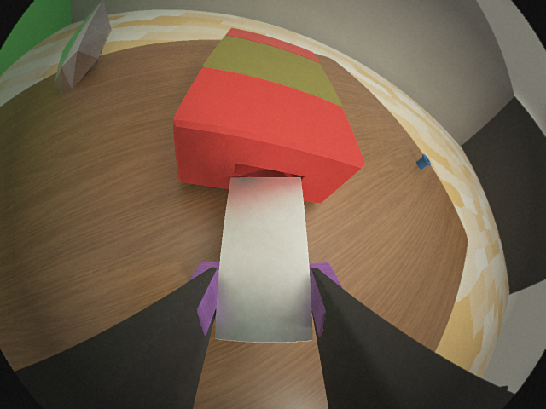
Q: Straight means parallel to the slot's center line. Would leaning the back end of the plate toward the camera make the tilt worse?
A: Yes

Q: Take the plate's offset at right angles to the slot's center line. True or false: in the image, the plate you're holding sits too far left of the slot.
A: True

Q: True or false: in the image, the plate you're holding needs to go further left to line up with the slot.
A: False

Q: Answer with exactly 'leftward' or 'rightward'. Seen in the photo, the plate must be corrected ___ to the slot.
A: rightward

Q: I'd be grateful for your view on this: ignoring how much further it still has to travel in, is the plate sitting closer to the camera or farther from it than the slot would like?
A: farther

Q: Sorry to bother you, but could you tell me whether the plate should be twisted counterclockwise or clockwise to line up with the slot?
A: Clockwise

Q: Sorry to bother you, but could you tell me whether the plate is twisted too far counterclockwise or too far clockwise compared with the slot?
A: Counterclockwise
